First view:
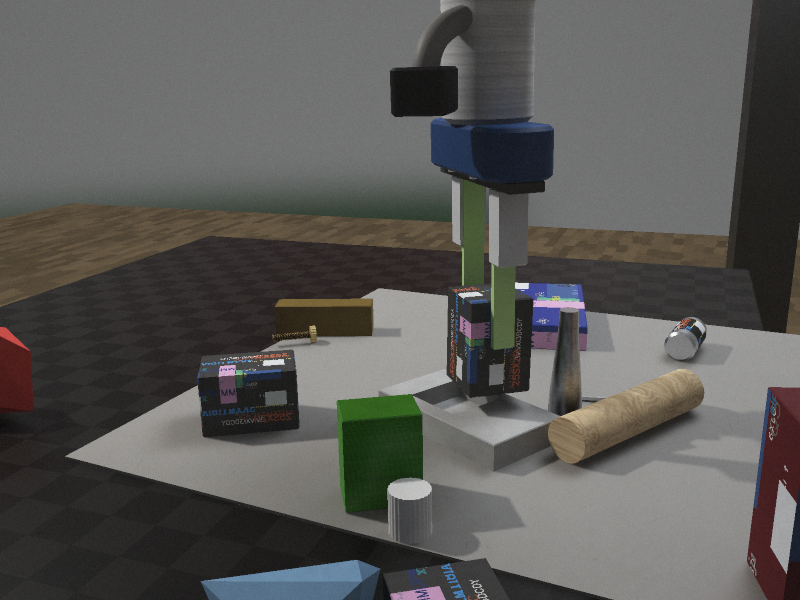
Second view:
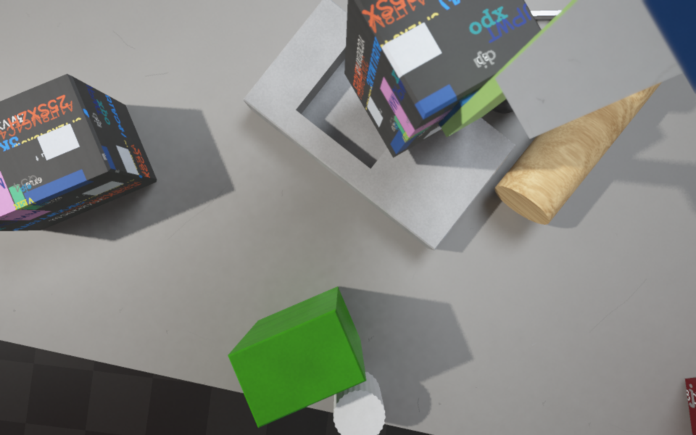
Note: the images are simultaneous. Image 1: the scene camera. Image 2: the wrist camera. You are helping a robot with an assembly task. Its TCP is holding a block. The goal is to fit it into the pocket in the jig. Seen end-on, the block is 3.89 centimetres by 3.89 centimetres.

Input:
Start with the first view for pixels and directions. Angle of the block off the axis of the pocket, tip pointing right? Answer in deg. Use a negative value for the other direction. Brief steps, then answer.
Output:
Tip at [486, 383]
50 mm back along its center line: [489, 306]
If it were straight, that would be at [487, 306]
The difference has a component of 1.3 px right
At about 1.66 px/mm, that's 1.3 / 1.66 = 0.8 mm
Its top leans asin(0.8 / 50) = 1° that way, so its tip points left
Final answer: -1

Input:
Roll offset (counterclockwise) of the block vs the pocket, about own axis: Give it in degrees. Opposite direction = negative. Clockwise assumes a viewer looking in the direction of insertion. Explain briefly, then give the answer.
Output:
Across its tip, its midline runs from [458, 386] to [514, 380]
Matched to the pocket, that would run from [465, 390] to [507, 376]
So it's rolled about 22° clockwise
Final answer: -22

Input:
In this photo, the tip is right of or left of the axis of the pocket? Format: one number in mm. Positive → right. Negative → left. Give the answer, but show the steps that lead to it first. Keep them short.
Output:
Tip at [486, 383], pocket at [456, 396]
Gap along the axis ≈ 9.4 mm
Pushed straight in, it lands at [486, 397]
Its miss has a component of 30.0 px right
Scale that way ≈ 1.6 px/mm
Offset = 30.0 / 1.6 = 18.8 mm
Final answer: 18.8

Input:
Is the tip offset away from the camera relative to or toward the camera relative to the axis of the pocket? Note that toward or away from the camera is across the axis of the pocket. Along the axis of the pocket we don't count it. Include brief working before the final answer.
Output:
The first view: tip at [486, 383], pocket at [456, 396]
The second view: tip at [410, 92], pocket at [362, 102]
Let g be the gap along the axis, d the offset away from the first view's camera, and s the offset to the right in the first view
s ≈ 18.8 mm
In the first view it looks 7.9 mm out along the axis: 0.92 g + 0.39 d - 0.01 s = 7.9
In the second view it looks 6.5 mm out along the axis: 0.29 g + 0.92 d + 0.28 s = 6.5
Solving: g = 9.5 mm, d = -1.6 mm
Final answer: toward
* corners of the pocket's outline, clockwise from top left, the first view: [411, 394], [458, 379], [502, 397], [454, 415]
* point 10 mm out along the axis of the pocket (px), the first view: [456, 381]
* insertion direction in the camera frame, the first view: [0.02, 0.96, 0.28]
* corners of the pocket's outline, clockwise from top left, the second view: [354, 35], [429, 94], [370, 169], [295, 109]
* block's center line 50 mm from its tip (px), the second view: [442, 33]
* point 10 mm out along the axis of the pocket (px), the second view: [363, 94]
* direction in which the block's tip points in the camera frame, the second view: [-0.03, 0.03, 1.00]
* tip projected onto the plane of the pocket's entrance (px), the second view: [406, 99]

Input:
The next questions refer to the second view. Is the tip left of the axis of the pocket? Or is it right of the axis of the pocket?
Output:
right

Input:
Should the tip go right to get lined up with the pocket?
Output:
no

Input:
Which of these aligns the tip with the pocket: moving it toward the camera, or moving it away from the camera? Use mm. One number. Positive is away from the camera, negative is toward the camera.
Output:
-7.0

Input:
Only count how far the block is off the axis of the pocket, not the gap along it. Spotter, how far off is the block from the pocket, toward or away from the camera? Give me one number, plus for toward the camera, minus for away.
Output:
-7.0 mm
